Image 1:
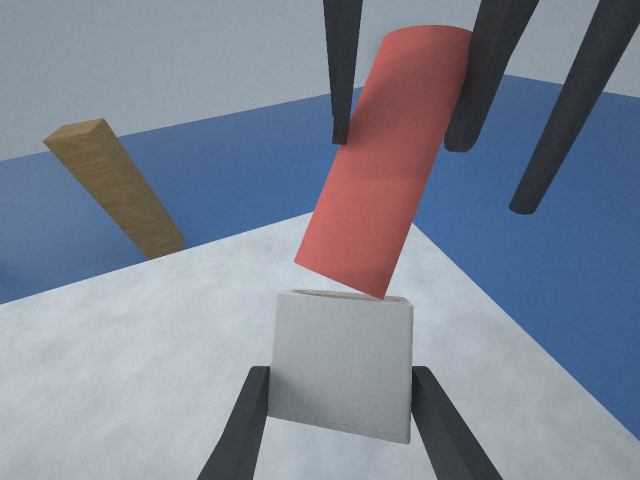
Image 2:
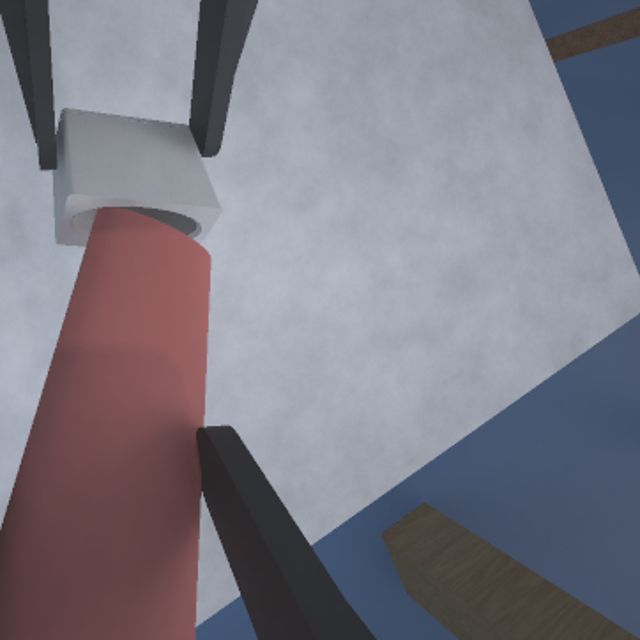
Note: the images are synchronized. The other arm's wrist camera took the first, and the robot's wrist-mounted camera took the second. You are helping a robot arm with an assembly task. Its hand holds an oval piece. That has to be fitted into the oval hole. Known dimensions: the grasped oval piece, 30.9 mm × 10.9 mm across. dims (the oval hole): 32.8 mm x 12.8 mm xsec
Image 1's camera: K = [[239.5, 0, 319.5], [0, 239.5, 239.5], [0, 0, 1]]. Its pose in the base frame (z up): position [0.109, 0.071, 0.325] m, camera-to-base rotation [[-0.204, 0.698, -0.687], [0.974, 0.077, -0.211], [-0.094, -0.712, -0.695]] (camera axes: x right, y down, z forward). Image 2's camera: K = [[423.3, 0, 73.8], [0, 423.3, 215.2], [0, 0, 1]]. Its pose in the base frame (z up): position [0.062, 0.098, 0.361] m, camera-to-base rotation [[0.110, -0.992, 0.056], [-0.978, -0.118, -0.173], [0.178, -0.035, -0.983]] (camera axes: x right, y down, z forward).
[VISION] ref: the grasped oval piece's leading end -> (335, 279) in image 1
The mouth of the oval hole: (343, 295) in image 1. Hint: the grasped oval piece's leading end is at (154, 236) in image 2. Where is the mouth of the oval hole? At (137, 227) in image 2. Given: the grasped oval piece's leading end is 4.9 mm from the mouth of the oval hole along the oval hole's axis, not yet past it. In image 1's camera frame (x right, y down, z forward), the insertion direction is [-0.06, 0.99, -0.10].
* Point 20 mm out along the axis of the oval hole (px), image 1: (347, 232)
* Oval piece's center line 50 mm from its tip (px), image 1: (391, 134)
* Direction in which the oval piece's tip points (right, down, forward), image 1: [-0.37, 0.93, -0.06]
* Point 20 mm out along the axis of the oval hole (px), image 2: (151, 296)
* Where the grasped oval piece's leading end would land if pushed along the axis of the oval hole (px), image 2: (150, 221)
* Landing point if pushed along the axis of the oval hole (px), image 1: (334, 295)

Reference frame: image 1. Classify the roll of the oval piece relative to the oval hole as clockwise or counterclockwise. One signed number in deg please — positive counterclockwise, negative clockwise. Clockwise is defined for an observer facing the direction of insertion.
-10

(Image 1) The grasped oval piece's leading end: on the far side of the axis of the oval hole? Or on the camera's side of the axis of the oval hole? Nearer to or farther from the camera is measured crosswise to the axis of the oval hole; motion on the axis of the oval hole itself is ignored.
Camera's side

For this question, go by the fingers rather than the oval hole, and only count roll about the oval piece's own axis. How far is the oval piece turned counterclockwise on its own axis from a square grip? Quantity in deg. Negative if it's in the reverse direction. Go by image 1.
-21

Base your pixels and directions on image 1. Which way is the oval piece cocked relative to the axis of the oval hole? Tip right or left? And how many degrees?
Left, 18 degrees

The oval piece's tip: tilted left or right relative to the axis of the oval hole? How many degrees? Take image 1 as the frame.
Left, 18 degrees

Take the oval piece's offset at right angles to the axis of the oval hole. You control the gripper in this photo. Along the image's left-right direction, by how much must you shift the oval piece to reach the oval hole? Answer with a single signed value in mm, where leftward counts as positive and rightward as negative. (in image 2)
+3.6 mm

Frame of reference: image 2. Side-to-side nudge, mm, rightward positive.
-3.6 mm
